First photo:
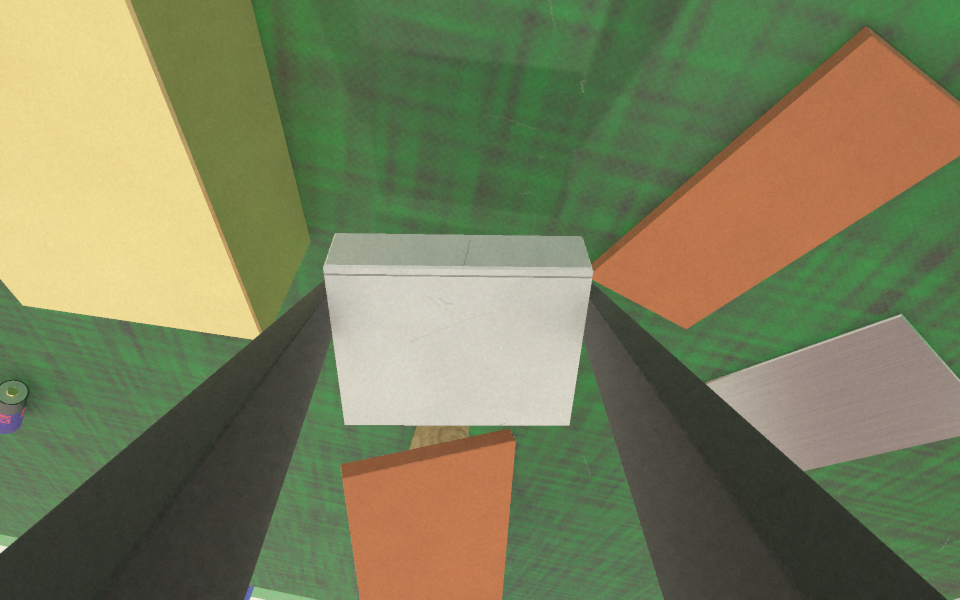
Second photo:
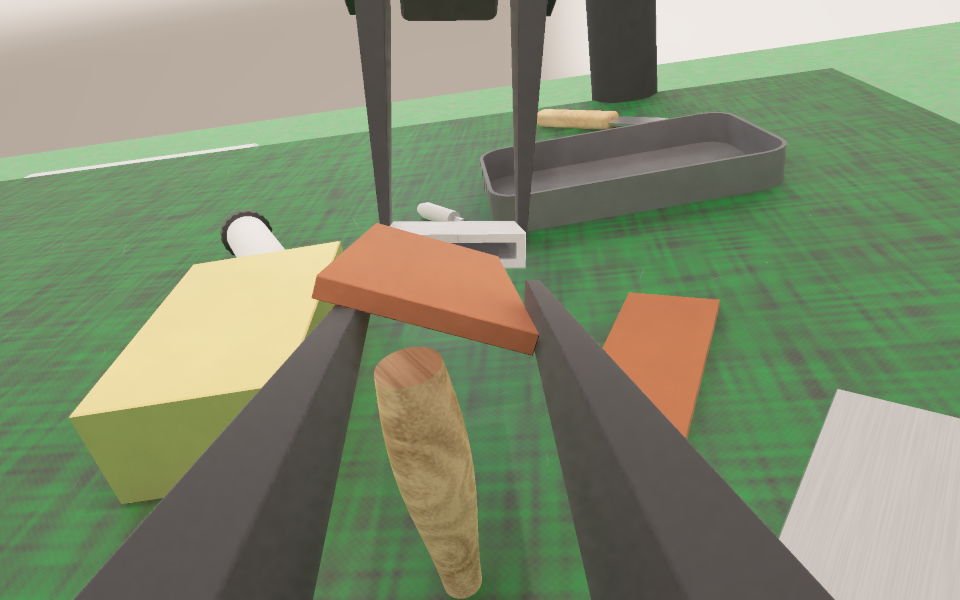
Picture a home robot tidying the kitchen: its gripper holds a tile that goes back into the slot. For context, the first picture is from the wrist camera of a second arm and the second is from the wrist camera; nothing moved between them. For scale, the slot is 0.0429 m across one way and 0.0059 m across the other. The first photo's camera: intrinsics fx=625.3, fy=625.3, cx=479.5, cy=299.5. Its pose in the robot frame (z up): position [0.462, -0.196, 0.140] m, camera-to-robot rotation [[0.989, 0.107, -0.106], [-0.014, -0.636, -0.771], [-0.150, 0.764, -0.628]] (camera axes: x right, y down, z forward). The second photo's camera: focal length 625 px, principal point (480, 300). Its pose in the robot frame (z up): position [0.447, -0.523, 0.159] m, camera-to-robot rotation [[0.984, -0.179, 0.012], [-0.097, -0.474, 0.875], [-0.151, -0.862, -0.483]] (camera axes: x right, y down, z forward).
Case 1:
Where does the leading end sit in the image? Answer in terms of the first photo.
(430, 451)

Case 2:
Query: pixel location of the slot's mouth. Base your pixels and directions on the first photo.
(457, 406)

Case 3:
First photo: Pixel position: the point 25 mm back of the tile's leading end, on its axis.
(431, 518)

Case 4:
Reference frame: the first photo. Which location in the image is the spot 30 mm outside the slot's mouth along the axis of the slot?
(457, 490)

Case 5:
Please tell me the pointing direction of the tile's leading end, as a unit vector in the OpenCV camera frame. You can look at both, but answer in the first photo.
[0.03, -0.82, -0.57]

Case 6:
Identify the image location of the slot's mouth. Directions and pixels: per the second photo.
(455, 251)

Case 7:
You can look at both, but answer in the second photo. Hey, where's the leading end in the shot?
(436, 246)

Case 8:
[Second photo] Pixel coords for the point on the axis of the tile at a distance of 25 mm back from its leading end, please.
(434, 257)

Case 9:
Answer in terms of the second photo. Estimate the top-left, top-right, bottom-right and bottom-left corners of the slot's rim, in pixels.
(393, 243), (516, 242), (516, 259), (393, 260)

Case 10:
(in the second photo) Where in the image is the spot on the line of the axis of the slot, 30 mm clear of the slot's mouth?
(456, 266)

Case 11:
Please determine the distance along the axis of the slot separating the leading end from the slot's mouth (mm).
11.4

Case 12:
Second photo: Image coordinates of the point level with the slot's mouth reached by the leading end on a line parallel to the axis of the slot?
(436, 241)

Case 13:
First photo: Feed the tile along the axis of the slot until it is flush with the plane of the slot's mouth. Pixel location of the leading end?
(429, 417)

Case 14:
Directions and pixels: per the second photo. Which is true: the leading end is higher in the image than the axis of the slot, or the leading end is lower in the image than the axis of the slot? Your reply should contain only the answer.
Higher

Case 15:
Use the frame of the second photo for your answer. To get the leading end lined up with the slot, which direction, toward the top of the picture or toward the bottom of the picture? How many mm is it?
3.5 mm down

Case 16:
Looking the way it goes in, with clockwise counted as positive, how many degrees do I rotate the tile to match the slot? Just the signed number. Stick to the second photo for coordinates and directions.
-16

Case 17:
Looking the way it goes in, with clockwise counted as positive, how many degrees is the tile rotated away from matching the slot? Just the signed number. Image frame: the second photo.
+16

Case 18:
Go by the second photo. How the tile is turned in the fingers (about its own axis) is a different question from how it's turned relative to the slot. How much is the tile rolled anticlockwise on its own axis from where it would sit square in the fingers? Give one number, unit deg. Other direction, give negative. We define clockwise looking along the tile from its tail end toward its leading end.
-16

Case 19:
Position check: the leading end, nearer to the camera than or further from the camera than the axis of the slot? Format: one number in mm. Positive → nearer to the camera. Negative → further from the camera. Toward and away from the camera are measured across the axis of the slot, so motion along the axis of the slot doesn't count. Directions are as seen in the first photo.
3.4

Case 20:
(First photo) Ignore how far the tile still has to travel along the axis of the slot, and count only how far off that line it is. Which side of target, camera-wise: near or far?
Near.
